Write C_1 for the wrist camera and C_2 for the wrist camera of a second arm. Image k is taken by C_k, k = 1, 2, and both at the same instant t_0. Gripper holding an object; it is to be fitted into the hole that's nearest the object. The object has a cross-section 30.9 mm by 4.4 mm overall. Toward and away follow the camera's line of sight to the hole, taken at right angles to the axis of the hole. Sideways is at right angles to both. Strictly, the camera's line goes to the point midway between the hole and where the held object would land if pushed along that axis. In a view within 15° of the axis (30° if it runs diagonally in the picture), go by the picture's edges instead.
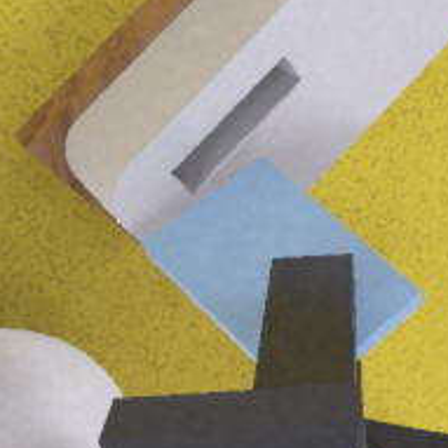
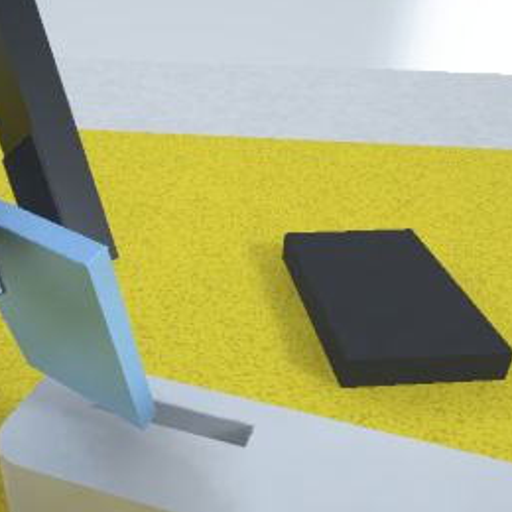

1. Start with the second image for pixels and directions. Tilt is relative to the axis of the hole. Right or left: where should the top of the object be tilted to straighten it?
right
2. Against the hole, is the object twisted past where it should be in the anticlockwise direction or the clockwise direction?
clockwise
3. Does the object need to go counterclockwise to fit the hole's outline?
Yes
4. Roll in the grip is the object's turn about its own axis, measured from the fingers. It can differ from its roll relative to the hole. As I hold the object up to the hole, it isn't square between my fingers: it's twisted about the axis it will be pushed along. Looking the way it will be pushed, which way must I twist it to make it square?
Clockwise
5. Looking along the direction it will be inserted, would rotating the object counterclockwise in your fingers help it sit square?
No
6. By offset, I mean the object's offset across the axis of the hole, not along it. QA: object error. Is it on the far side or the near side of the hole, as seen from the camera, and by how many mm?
Far side, 3.7 mm
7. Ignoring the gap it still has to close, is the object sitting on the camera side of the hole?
No
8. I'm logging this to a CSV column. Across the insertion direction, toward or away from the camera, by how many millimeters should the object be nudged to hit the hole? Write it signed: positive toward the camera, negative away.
3.7
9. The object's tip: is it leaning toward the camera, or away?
away
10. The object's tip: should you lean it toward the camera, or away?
toward
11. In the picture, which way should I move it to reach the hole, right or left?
right
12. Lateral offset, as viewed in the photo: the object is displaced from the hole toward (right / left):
Left
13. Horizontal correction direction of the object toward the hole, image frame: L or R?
R
